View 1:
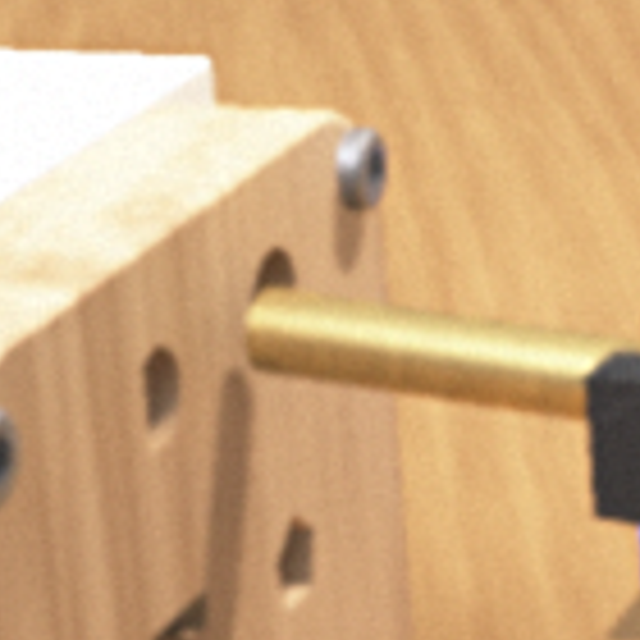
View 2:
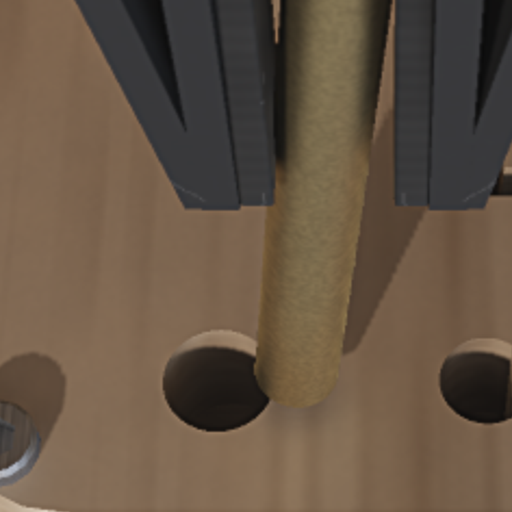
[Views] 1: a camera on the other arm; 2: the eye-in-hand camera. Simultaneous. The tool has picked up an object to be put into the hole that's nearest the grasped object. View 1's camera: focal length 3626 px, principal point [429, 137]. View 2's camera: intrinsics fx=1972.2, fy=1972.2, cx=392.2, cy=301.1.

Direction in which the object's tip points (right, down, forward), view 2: [-0.09, 0.50, 0.86]
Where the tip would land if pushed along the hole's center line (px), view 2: [297, 381]

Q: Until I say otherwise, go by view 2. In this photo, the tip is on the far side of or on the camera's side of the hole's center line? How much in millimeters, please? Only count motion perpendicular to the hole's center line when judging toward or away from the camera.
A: 1 mm to the camera's side

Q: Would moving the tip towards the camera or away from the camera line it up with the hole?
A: Away

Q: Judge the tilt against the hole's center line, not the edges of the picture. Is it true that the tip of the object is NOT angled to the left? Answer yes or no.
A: no
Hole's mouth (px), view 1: [275, 303]
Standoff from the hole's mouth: 2 mm

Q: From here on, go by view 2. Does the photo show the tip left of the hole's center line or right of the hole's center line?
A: Right
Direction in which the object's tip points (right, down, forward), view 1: [-0.90, -0.11, 0.43]
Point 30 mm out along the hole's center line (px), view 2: [179, 162]
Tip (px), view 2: [296, 370]

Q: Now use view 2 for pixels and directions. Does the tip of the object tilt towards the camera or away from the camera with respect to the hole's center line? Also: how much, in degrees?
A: 2° towards
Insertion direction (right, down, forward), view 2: [0.00, 0.47, 0.88]
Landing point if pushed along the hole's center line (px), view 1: [242, 328]
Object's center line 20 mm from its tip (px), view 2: [312, 221]
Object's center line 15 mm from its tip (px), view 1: [459, 358]
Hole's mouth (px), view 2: [218, 380]
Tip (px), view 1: [266, 330]
